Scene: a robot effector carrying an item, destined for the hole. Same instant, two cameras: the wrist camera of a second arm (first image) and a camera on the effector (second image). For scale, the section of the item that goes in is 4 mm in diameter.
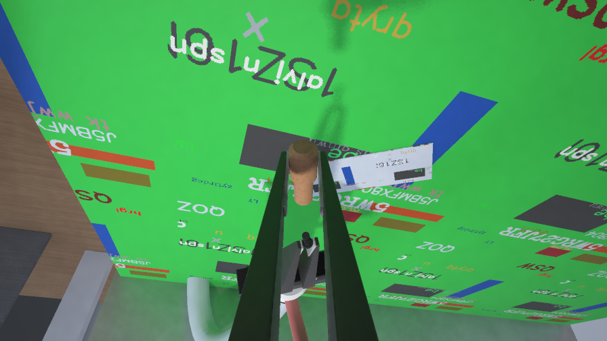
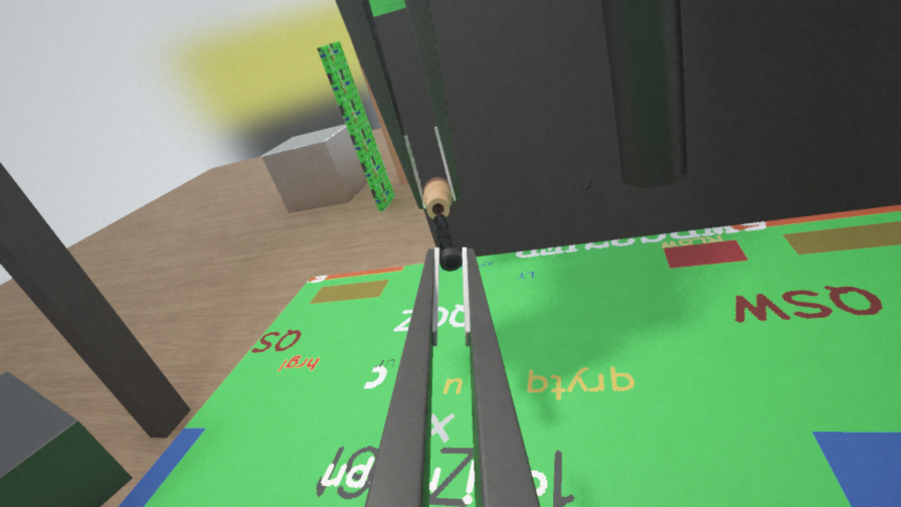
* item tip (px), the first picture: (305, 235)
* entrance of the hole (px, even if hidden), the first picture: (303, 198)
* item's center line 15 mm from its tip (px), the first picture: (307, 241)
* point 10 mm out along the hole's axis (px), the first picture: (303, 211)
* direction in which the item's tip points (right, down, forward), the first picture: [-0.06, -0.41, -0.91]
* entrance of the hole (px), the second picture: (438, 209)
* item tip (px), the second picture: (439, 219)
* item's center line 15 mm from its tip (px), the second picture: (447, 249)
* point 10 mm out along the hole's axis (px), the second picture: (438, 217)
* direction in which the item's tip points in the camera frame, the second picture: [-0.17, -0.63, 0.76]
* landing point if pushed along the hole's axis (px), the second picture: (438, 198)
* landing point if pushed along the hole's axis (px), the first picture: (306, 204)

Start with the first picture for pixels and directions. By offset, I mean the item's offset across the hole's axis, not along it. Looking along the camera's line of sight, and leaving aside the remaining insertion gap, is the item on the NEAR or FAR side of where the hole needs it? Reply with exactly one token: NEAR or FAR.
NEAR

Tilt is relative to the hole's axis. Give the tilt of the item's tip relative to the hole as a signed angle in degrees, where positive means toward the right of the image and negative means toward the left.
-3°

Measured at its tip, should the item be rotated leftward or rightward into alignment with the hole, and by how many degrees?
Rightward, 3°

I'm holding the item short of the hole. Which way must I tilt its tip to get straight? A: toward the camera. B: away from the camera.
B

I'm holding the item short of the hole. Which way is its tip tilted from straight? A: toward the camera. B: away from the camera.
A
